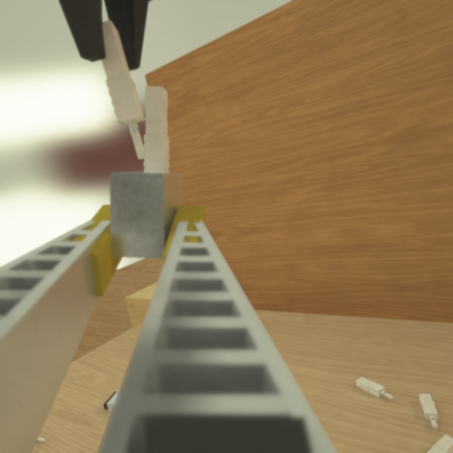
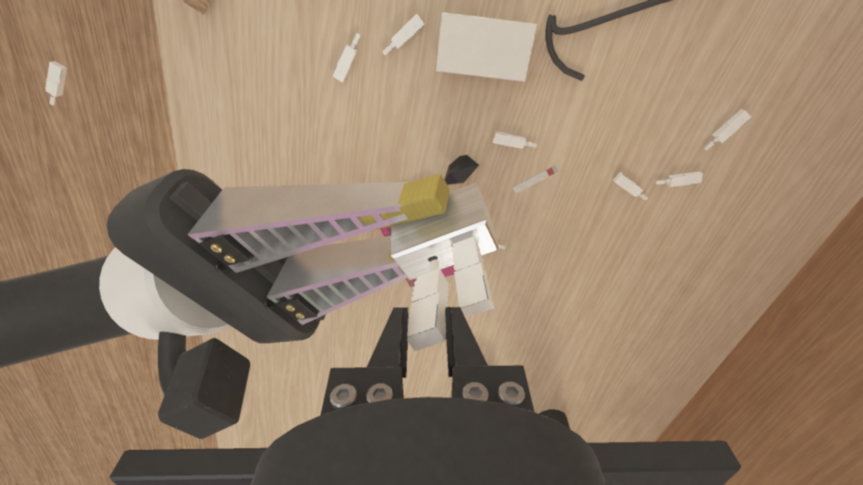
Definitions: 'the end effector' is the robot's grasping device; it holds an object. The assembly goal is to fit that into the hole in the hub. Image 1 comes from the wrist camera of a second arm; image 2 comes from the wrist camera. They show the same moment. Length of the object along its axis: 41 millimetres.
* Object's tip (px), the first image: (142, 158)
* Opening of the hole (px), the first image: (148, 172)
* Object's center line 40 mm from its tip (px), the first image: (106, 33)
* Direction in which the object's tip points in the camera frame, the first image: [0.25, 0.96, 0.15]
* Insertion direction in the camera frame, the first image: [-0.02, 0.99, 0.14]
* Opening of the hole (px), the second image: (432, 258)
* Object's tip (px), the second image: (434, 262)
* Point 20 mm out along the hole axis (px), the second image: (436, 299)
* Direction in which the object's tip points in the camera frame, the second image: [0.07, -0.49, 0.87]
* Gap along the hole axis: 4.7 mm
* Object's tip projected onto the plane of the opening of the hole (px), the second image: (433, 254)
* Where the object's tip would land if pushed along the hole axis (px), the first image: (142, 172)
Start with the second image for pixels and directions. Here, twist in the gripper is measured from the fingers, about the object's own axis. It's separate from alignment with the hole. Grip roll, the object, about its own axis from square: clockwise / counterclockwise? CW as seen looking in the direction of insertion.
Counterclockwise
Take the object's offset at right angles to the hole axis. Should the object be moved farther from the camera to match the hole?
Yes
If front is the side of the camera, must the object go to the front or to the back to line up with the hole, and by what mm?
To the back, 2.6 mm.
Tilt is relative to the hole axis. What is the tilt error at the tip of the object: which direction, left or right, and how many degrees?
Right, 7°
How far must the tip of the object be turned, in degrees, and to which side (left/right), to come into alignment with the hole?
7 degrees, left
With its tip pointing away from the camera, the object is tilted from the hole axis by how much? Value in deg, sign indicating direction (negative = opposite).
15
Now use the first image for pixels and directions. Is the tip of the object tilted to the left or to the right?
The tip is tilted to the right.
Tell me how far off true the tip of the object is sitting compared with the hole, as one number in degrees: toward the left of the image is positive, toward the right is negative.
-16°
